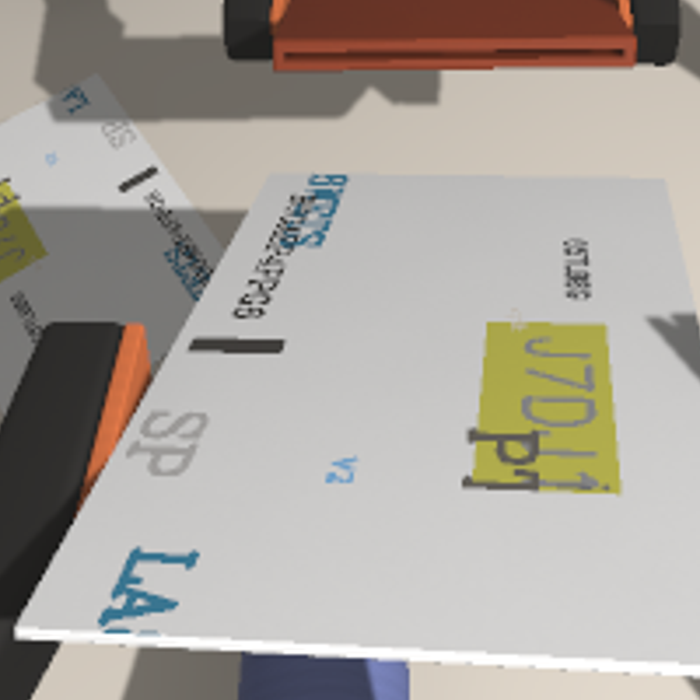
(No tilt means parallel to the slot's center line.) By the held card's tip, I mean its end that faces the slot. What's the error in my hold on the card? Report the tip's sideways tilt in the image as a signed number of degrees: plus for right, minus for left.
6°
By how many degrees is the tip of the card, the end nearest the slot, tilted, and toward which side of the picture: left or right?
6° to the right
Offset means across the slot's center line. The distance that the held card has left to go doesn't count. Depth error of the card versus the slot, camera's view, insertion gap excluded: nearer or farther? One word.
farther
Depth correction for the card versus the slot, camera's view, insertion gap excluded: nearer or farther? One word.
nearer
